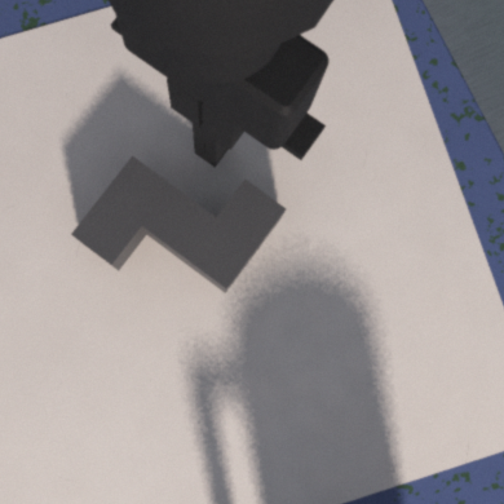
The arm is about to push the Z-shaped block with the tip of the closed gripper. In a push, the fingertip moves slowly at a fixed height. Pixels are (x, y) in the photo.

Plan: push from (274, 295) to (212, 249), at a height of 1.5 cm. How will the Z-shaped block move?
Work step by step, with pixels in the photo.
In the photo, it goes mostly left.
The center of mass is at (180, 226).
The push's line passes through the center of mass.
Pushing left, through the center of mass, slides it with almost no turn.
Answer: It slides along with almost no turn.
